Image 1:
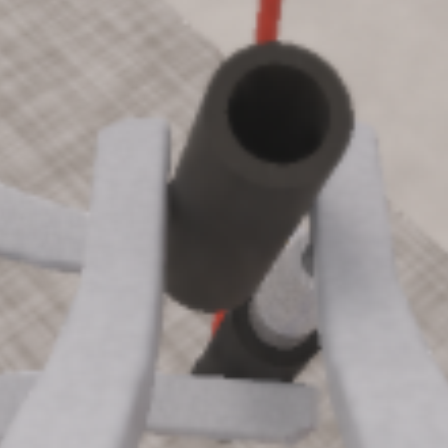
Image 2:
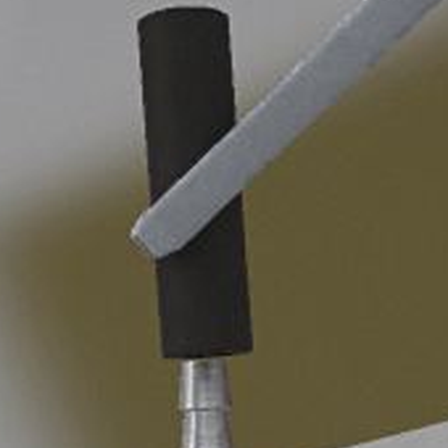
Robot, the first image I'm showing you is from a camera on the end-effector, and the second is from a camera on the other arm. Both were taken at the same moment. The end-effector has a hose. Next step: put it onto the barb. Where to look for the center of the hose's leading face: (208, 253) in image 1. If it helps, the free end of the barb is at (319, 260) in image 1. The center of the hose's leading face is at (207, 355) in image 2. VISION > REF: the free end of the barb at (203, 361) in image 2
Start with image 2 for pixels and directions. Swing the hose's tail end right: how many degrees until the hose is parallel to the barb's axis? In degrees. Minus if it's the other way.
2
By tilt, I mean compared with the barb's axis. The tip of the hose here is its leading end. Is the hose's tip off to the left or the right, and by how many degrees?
The right, 2°
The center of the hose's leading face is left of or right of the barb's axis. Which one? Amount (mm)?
Right, 0.4 mm
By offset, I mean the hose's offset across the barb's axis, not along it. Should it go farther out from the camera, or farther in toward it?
Farther out from the camera, 8.1 mm.
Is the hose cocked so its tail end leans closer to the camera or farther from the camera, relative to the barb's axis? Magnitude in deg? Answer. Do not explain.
Farther, 2°
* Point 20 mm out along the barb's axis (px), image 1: (369, 190)
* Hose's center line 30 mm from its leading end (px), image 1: (275, 120)
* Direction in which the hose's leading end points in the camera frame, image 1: [-0.11, 0.46, 0.88]
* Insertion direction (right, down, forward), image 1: [-0.08, 0.43, 0.90]
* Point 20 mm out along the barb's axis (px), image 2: (195, 161)
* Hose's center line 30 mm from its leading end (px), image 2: (184, 36)
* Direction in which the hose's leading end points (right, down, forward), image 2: [0.07, 1.00, 0.00]
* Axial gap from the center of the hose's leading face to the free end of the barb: 0.3 mm
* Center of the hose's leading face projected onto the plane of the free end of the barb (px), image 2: (207, 359)
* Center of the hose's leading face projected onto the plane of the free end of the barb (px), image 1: (207, 254)
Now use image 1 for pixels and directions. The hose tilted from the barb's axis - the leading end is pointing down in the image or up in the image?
Down
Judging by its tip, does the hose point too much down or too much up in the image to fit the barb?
down
